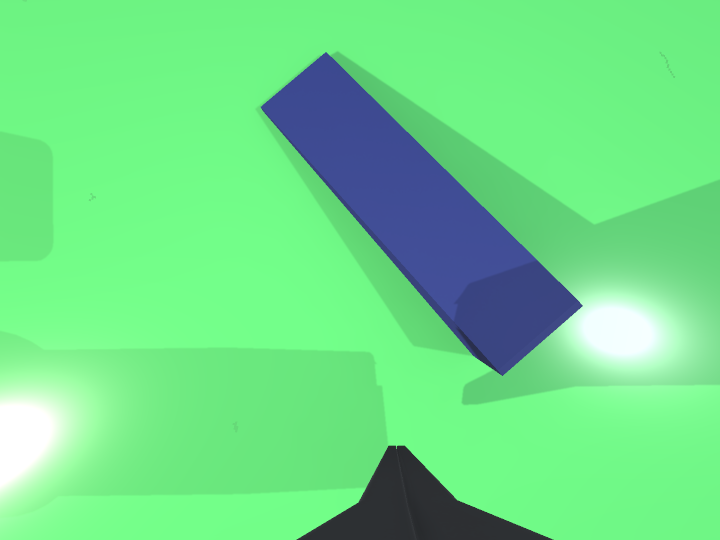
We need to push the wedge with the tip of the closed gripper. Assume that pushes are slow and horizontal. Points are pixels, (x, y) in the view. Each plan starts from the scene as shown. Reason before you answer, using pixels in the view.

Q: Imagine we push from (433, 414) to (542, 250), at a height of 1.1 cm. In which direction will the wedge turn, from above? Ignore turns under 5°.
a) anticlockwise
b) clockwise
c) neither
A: Center of mass: (432, 234)
Looking along the push, its line passes 3.1 cm right of the center of mass.
Pushing on the right turns it counterclockwise.
Answer: a

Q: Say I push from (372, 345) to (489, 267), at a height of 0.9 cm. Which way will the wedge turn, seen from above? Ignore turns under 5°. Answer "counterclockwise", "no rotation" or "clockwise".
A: Center of mass: (432, 234)
Looking along the push, its line passes 1.9 cm right of the center of mass.
Pushing on the right turns it counterclockwise.
Answer: counterclockwise

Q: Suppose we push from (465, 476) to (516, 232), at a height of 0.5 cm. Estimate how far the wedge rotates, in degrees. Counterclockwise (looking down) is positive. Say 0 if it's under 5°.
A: Center of mass: (432, 234)
Looking along the push, its line passes 2.8 cm right of the center of mass.
Pushing on the right turns it counterclockwise.
Answer: 29

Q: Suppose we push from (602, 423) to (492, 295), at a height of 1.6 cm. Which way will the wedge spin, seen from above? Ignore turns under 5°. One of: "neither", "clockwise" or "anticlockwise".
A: Center of mass: (432, 234)
The line of the push goes through the center of mass.
That leaves almost no lever to turn it.
Answer: neither

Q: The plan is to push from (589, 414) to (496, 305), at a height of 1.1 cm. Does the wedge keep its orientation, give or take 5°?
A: Center of mass: (432, 234)
The line of the push goes through the center of mass.
That leaves almost no lever to turn it.
Answer: Yes

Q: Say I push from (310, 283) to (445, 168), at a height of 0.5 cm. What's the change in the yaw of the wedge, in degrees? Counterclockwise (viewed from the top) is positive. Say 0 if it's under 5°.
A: Center of mass: (432, 234)
Looking along the push, its line passes 1.4 cm left of the center of mass.
Pushing on the left turns it clockwise.
Answer: -43

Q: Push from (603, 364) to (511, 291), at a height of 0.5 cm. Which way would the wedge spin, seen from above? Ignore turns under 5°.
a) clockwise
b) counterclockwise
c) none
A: Center of mass: (432, 234)
Looking along the push, its line passes 0.2 cm right of the center of mass.
That leaves almost no lever to turn it.
Answer: c

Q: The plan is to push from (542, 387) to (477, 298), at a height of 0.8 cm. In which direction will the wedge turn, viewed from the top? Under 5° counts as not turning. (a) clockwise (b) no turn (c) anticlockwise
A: Center of mass: (432, 234)
The line of the push goes through the center of mass.
That leaves almost no lever to turn it.
Answer: b
